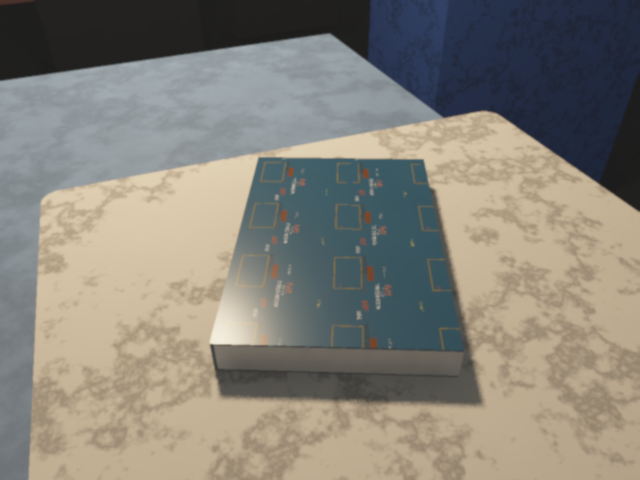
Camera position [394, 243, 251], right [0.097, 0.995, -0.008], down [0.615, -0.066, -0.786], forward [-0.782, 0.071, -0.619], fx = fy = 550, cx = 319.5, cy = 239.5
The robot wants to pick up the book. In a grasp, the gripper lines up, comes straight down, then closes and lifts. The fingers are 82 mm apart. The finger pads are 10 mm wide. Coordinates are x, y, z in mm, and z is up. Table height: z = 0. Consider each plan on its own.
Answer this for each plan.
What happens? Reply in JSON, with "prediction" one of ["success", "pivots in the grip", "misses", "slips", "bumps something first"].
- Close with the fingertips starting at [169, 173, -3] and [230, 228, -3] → {"prediction": "bumps something first"}
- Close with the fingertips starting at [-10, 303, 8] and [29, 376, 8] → {"prediction": "slips"}
